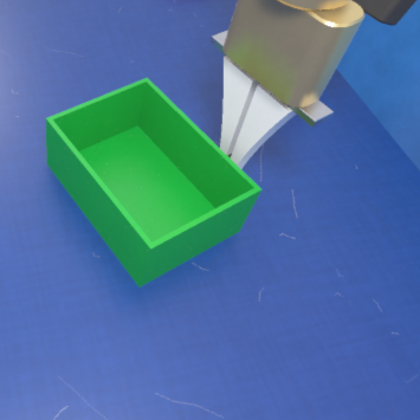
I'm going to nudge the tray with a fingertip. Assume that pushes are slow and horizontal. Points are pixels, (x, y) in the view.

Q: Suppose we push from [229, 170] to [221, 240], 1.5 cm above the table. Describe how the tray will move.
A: It slides, and turns clockwise by about 25° (seen from above).
